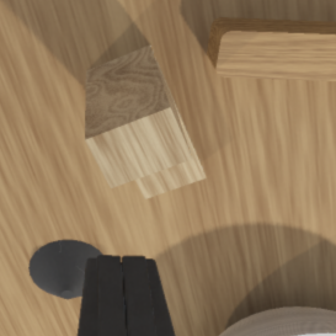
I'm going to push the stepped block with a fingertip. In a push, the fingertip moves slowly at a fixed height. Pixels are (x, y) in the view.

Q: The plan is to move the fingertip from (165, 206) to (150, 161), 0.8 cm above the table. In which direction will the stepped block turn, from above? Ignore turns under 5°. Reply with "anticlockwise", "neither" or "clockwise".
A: neither
